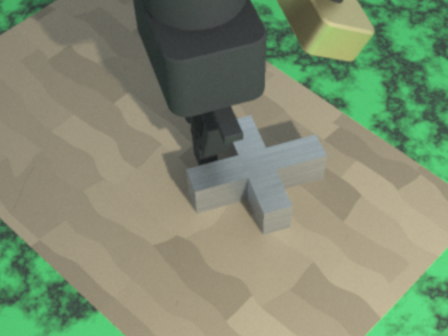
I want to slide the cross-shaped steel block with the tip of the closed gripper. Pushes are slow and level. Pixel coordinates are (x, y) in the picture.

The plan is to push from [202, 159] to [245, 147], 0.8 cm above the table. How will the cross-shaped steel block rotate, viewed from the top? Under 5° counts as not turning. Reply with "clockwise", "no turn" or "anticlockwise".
clockwise
